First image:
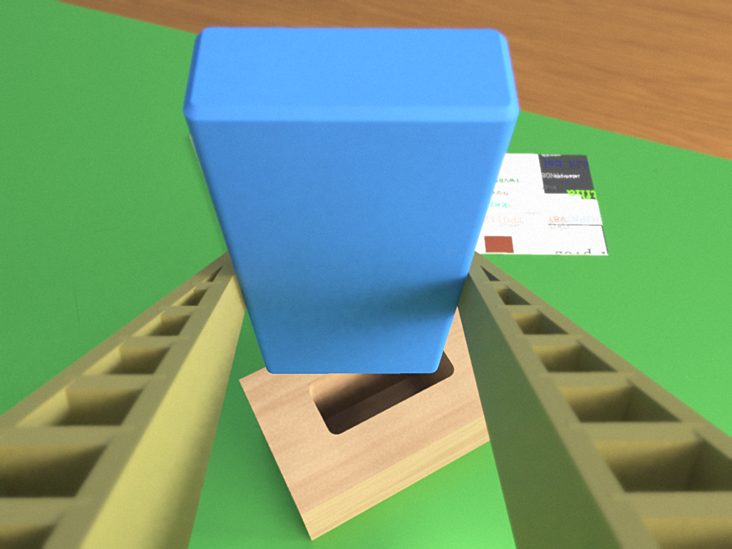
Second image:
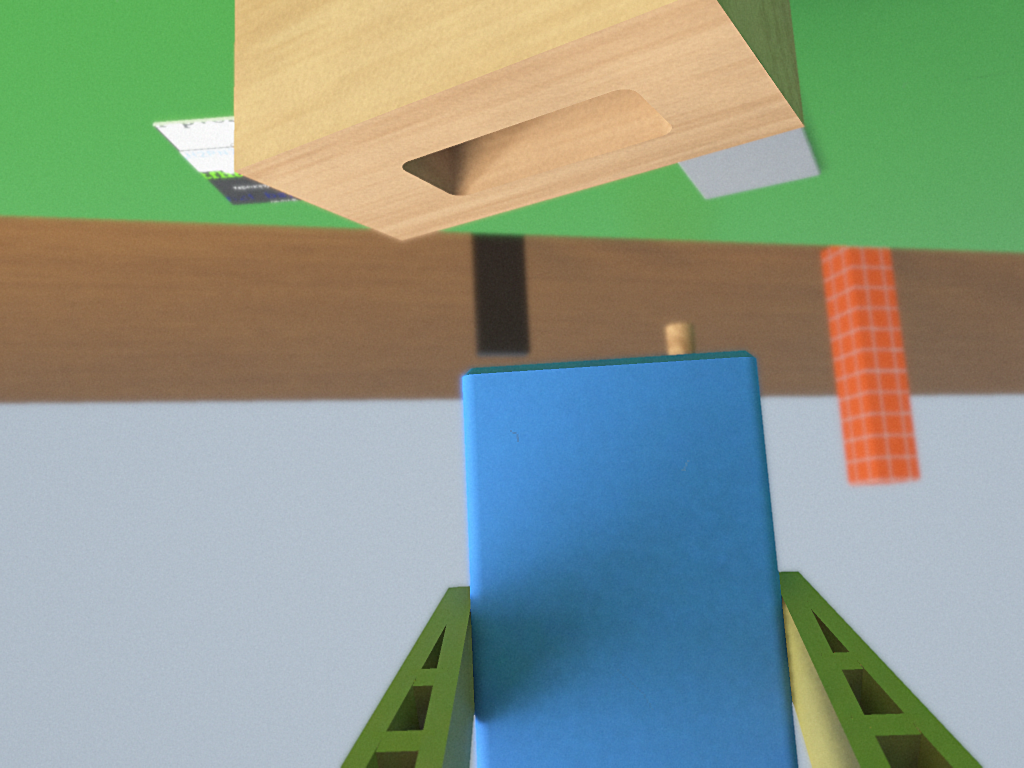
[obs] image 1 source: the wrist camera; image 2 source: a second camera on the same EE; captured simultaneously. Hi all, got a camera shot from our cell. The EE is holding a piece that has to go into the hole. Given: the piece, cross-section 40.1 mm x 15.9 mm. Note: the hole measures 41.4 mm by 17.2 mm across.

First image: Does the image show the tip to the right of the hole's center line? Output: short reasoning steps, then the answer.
Tip at [352, 343], hole at [382, 379]
Gap along the axis ≈ 36.6 mm
Pushed straight in, it lands at [352, 394]
Its miss has a component of 29.2 px to the left
Scale that way ≈ 3.44 px/mm
Offset = 29.2 / 3.44 = 8.5 mm
Answer: no
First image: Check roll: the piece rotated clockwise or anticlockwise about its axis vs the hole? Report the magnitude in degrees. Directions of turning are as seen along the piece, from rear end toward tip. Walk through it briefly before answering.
Across its tip, its midline runs from [272, 344] to [430, 343]
Matched to the hole, that would run from [279, 378] to [420, 310]
So it's rolled about 28° clockwise
Answer: clockwise, 28°
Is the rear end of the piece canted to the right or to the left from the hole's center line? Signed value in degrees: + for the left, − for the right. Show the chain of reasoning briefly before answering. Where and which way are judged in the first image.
Tip at [352, 343]
50 mm back along its center line: [351, 226]
If it were straight, that would be at [351, 226]
The difference has a component of 0.0 px to the right
At about 5.87 px/mm, that's 0.0 / 5.87 = 0.0 mm
Its rear end leans asin(0.0 / 50) = 0° that way
Answer: 0
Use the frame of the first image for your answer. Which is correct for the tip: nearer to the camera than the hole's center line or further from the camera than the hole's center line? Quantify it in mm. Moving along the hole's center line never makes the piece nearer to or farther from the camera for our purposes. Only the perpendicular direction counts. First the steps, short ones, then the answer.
The first image: tip at [352, 343], hole at [382, 379]
The second image: tip at [605, 368], hole at [532, 148]
Let g be the gap along the axis, d the offset away from the first image's camera, and s the offset to the right in the first image
s ≈ -8.5 mm
In the first image it looks 7.4 mm out along the axis: 0.35 g + 0.94 d + 0.06 s = 7.4
In the second image it looks 31.0 mm out along the axis: 0.9 g + 0.43 d - 0.02 s = 31.0
Solving: g = 36.8 mm, d = -5.3 mm
Answer: nearer, 5.3 mm
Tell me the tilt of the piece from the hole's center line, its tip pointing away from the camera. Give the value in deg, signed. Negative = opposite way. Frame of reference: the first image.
0
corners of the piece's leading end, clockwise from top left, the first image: [274, 318], [429, 318], [432, 370], [271, 370]
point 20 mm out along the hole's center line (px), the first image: [385, 352]
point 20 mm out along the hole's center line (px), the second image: [539, 271]
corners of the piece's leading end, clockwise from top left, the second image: [469, 367], [748, 349], [731, 369], [480, 385]
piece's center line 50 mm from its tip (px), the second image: [631, 737]
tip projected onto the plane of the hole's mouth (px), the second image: [589, 130]
